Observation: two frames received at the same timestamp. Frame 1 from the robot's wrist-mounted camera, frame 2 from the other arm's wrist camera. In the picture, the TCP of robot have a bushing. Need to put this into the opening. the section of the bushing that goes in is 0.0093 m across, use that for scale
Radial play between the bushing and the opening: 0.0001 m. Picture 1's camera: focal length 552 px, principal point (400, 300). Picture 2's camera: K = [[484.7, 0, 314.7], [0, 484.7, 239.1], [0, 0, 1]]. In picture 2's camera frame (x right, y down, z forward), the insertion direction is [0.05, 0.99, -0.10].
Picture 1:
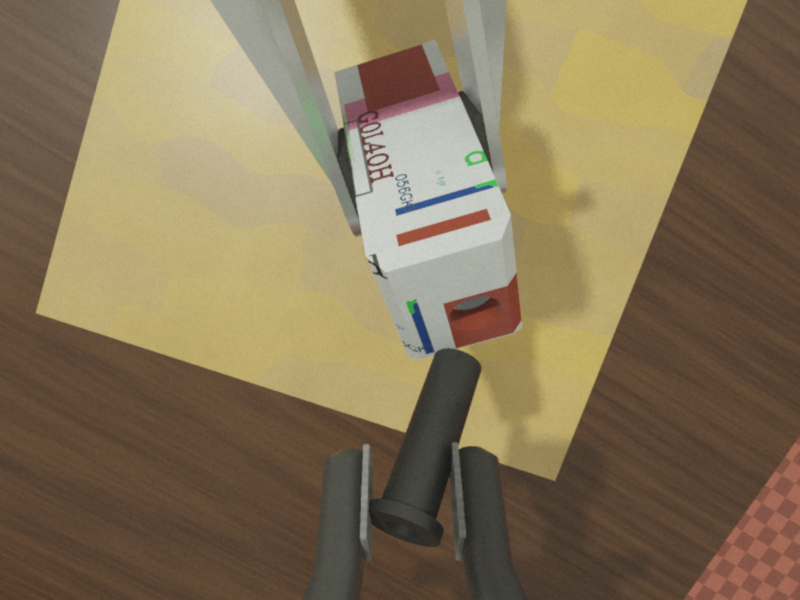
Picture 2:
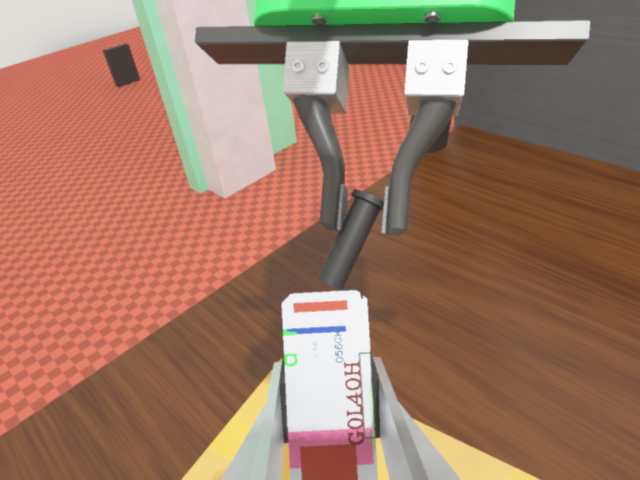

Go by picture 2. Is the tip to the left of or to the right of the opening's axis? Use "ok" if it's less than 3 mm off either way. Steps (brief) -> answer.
Tip at (329, 284), opening at (313, 292)
Gap along the axis ≈ 2.3 mm
Pushed straight in, it lands at (329, 291)
Its miss has a component of 16.5 px right
Scale that way ≈ 3.15 px/mm
Offset = 16.5 / 3.15 = 5.2 mm
Answer: Right

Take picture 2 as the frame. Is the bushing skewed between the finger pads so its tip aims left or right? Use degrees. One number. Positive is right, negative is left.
-20

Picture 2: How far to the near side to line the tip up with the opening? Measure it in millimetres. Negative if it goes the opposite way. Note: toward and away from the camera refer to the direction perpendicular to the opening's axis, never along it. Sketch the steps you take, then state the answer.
Picture 2: tip at (329, 284), opening at (313, 292)
Picture 1: tip at (457, 363), opening at (475, 314)
Let g be the gap along the axis, d the offset away from picture 2's camera, and s the offset to the right in picture 2
s ≈ 5.2 mm
In picture 2 it looks 2.4 mm out along the axis: 1.0 g + 0.01 d = 2.4
In picture 1 it looks 7.7 mm out along the axis: 0.81 g + 0.58 d - 0.04 s = 7.7
Solving: g = 2.3 mm, d = 10.4 mm
Answer: 10.4

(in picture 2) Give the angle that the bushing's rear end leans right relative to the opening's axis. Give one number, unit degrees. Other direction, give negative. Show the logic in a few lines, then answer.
Tip at (329, 284)
30 mm back along its center line: (368, 201)
If it were straight, that would be at (324, 194)
The difference has a component of 43.2 px right
At about 3.02 px/mm, that's 43.2 / 3.02 = 14.3 mm
Its rear end leans asin(14.3 / 30) = 28° that way, so its tip points left
Answer: 28

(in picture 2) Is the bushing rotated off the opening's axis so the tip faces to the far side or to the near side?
Far side
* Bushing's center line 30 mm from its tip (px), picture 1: (405, 519)
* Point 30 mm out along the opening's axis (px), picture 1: (528, 480)
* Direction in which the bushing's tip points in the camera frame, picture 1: [0.33, -0.75, 0.57]
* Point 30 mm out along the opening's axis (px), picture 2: (308, 196)
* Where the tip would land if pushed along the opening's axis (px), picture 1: (454, 352)
